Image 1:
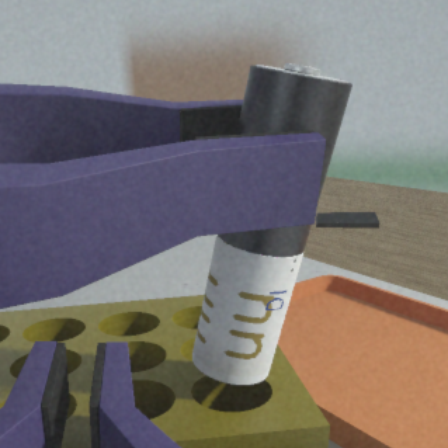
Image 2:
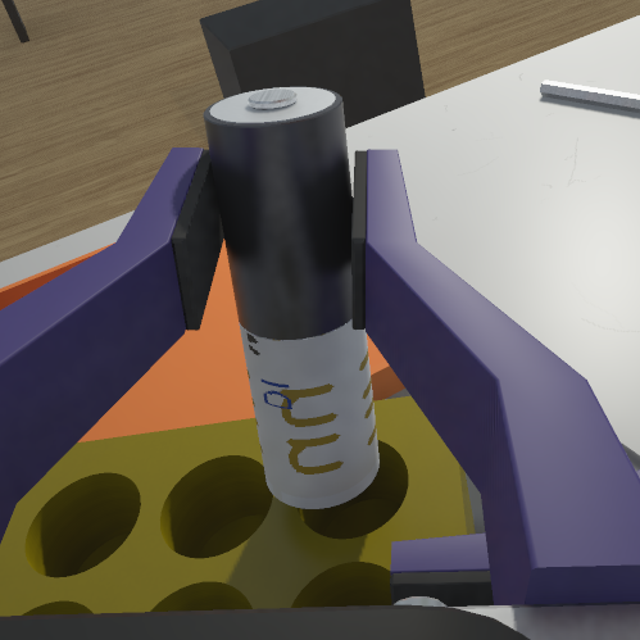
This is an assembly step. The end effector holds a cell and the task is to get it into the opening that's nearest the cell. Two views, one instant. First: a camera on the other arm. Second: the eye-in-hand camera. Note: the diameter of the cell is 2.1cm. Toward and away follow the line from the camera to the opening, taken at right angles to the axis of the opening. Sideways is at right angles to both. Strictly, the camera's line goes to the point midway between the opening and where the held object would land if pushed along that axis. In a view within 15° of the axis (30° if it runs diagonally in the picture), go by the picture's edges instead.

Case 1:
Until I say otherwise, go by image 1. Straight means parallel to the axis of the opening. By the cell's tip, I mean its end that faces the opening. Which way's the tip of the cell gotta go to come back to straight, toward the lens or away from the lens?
Toward

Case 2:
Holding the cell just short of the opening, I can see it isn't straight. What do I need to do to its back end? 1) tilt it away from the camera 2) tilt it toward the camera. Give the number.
1

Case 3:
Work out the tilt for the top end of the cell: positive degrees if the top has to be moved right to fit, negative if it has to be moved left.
-12.1°

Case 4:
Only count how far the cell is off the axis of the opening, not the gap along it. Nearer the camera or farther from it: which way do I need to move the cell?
Nearer the camera.

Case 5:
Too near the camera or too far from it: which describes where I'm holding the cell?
Too far from it.

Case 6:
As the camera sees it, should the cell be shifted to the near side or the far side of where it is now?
the near side
